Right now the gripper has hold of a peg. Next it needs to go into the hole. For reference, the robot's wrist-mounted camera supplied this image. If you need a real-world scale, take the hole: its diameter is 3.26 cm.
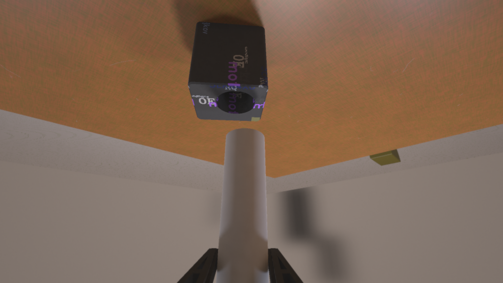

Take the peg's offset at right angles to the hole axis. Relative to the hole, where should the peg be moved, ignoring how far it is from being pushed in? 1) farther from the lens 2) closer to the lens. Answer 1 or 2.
2
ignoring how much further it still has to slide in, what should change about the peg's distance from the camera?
make it closer
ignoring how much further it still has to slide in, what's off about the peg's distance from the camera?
it's too far
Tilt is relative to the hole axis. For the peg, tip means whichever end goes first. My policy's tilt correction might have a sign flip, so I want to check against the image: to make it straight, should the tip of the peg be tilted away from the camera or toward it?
The tip should be tilted toward the camera.
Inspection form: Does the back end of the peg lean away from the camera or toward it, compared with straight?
The back end leans 3.5° toward the camera.
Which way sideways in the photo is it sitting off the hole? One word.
right
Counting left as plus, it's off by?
-8.1 mm
